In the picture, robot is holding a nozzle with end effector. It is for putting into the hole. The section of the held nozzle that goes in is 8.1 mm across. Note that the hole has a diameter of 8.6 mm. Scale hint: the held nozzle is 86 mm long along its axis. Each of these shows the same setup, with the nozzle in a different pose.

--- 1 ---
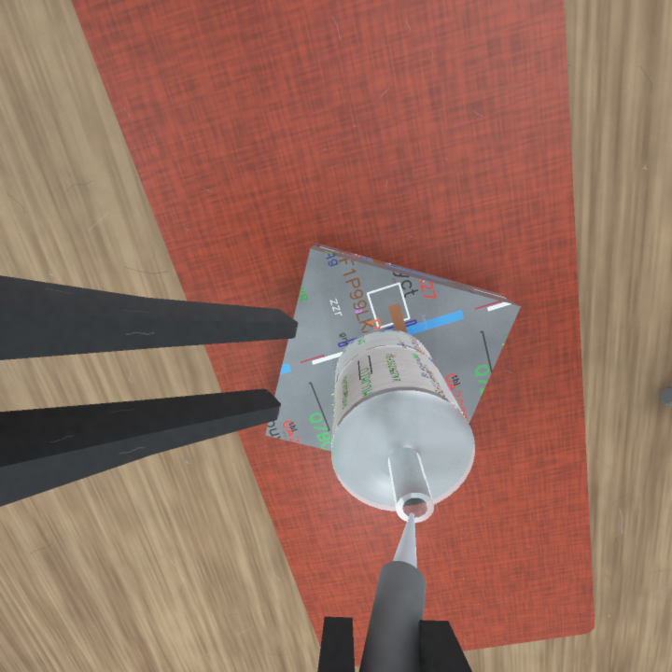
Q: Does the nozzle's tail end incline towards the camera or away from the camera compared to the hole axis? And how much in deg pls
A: towards, 5°
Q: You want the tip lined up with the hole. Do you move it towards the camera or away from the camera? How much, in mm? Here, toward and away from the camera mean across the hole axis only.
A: towards, 2.0 mm
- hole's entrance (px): (415, 507)

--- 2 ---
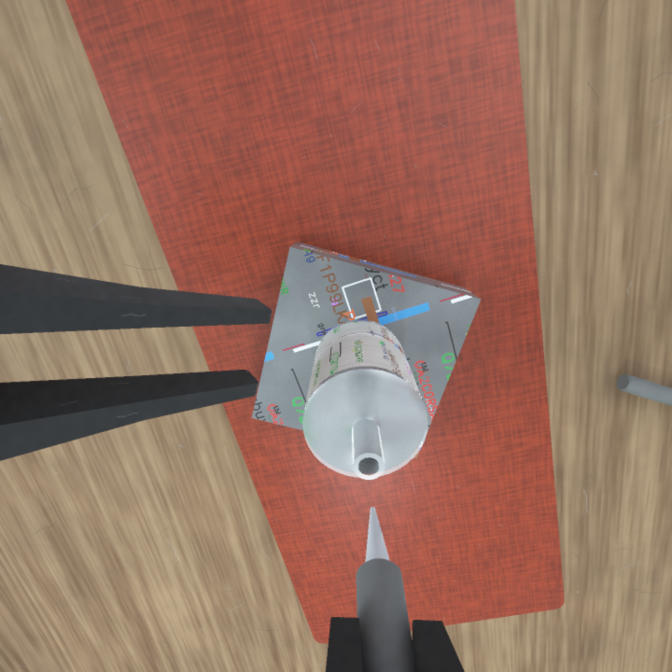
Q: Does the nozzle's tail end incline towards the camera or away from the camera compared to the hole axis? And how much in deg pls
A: 0°
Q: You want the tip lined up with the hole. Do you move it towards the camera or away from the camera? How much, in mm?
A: 0.0 mm
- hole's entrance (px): (368, 466)

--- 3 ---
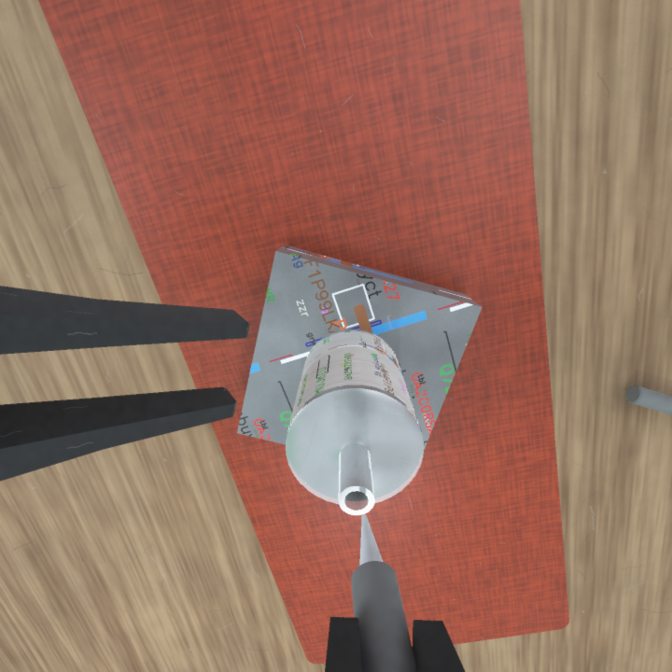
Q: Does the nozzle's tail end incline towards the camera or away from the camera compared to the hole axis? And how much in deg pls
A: towards, 4°
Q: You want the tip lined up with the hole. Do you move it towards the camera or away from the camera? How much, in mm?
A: towards, 3.1 mm
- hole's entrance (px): (356, 500)

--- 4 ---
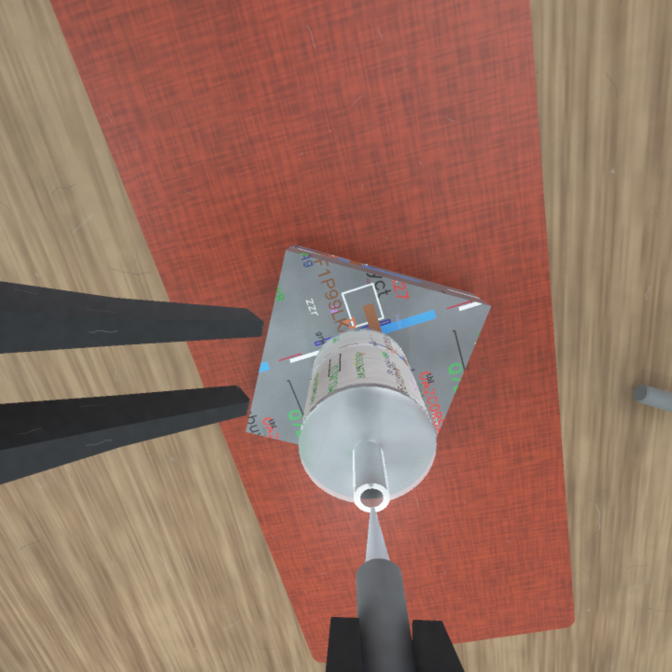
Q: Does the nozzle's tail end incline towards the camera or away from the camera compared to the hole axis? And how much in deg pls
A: 0°
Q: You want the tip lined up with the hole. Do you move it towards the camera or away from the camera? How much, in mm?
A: away, 0.1 mm
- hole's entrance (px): (371, 498)

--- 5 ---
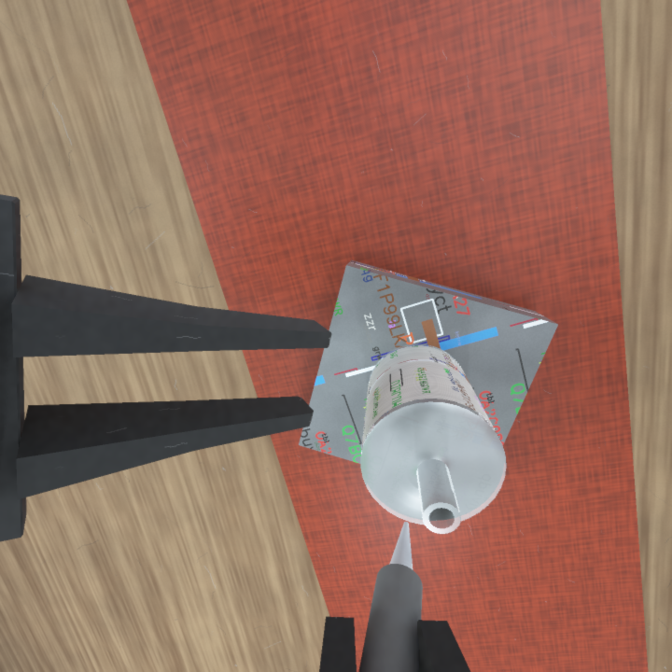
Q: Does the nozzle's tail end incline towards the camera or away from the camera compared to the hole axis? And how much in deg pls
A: towards, 5°
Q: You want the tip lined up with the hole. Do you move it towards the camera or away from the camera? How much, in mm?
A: towards, 0.2 mm
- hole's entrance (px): (441, 518)
